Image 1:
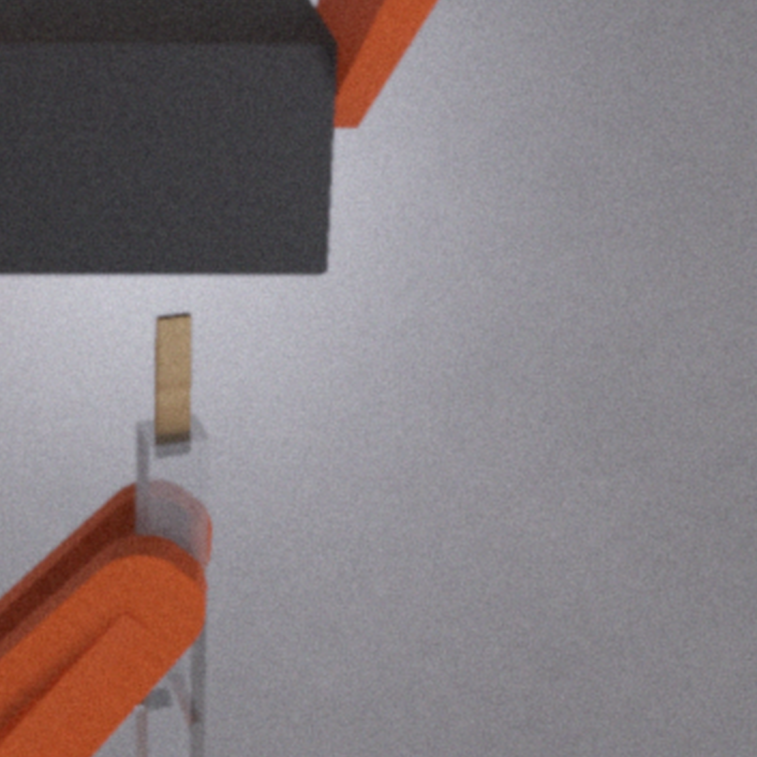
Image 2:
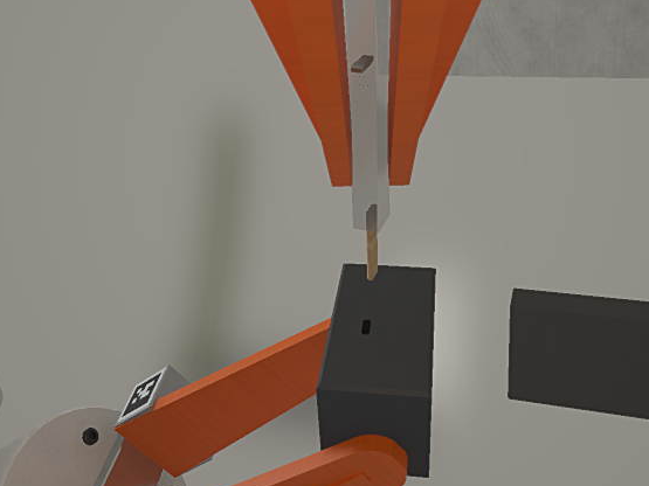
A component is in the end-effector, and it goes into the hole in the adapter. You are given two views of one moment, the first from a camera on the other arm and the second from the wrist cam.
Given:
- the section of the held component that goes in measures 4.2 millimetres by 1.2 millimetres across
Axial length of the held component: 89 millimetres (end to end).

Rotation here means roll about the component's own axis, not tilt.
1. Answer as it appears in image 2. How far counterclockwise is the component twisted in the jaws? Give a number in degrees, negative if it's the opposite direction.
-21
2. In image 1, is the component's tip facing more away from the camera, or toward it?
toward
